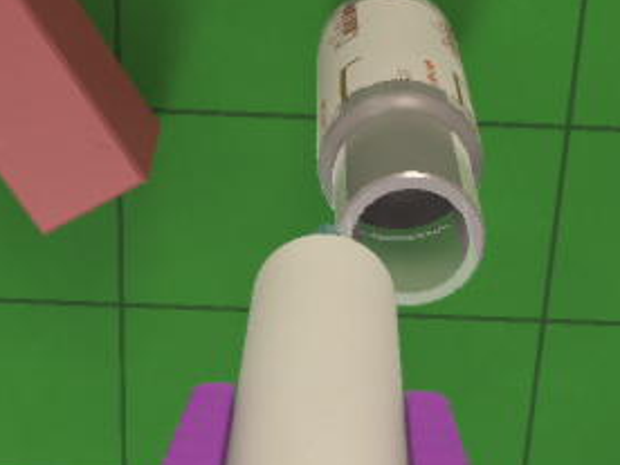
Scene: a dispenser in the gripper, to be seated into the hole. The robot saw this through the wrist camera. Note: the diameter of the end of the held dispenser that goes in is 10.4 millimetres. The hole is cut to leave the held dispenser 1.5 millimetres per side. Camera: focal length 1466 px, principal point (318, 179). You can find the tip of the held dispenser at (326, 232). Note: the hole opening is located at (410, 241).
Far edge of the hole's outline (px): (413, 293)
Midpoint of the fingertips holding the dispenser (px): (319, 411)
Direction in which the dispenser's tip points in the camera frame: [0.02, -0.32, 0.95]
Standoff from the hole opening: 14.7 mm
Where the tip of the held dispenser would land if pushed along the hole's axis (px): (325, 172)
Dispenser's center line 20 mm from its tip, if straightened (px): (328, 335)

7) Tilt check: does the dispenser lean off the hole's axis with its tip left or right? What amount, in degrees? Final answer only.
1 degree right

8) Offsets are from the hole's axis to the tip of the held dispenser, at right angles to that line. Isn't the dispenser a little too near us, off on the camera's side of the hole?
Yes

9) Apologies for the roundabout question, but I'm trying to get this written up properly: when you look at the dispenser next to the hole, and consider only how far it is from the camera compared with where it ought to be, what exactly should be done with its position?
Move it farther from the camera

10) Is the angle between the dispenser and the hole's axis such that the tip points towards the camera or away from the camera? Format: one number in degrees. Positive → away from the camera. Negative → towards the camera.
7

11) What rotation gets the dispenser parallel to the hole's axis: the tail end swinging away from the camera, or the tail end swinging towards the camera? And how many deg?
7 degrees away
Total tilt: 7 degrees
